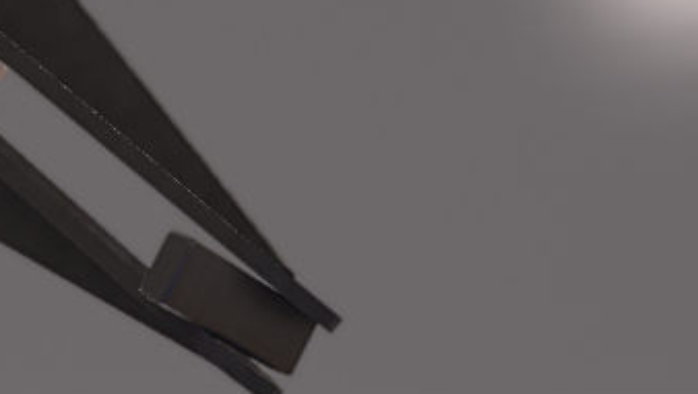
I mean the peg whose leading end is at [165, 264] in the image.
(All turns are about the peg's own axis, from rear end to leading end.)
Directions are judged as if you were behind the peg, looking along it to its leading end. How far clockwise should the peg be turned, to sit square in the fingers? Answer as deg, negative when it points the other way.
-13
